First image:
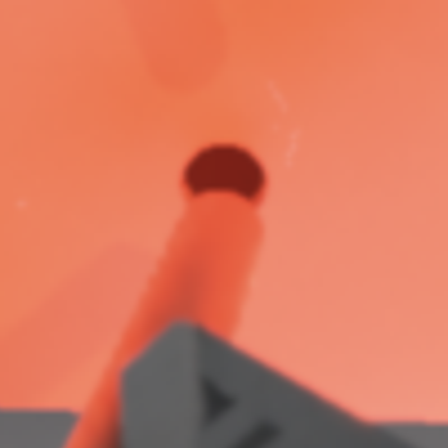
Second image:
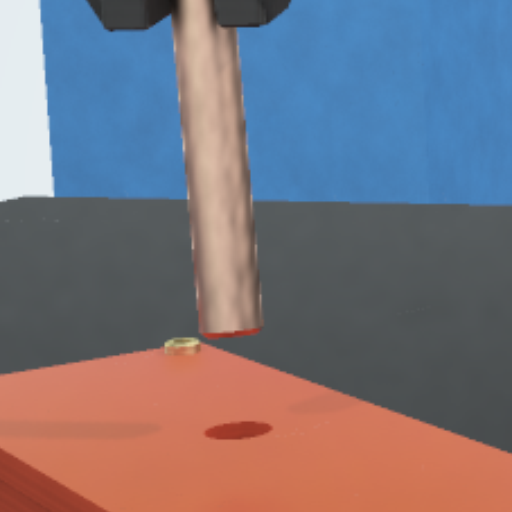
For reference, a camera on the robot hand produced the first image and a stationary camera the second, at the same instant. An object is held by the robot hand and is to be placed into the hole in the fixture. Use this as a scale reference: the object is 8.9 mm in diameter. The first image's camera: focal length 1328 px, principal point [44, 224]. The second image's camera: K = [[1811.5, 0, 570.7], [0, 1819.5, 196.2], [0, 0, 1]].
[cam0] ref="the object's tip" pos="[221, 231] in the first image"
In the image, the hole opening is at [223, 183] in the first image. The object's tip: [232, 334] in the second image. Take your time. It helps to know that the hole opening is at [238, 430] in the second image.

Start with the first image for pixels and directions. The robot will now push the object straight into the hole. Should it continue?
No. Tilt the object's tail end 7° right, pivoting on its leading end. Then push it straight in.
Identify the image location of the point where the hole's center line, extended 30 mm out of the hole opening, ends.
[218, 300]
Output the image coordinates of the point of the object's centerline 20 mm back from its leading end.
[189, 312]
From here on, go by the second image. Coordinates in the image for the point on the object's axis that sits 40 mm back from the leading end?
[206, 50]
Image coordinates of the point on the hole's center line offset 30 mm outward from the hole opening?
[225, 220]
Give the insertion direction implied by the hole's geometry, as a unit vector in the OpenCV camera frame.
[0.03, 0.99, 0.14]
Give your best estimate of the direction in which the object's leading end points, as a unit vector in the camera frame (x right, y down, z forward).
[0.09, 1.00, 0.02]
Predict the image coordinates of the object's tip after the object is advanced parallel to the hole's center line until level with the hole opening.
[238, 430]
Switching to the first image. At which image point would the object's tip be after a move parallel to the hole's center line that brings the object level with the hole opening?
[223, 183]
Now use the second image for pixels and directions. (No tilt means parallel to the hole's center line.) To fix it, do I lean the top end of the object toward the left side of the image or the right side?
Right side
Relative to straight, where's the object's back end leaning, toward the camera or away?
It's leaning away from the camera.
